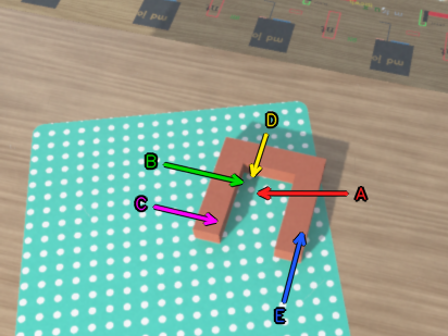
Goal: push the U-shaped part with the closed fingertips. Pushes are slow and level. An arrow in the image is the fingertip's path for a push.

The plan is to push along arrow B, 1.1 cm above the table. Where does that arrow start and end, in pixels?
From [165, 164] to [241, 182]

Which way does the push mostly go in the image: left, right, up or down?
right

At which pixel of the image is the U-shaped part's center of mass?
[263, 190]

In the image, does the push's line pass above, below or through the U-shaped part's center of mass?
Through it

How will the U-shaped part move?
It slides along with almost no turn.
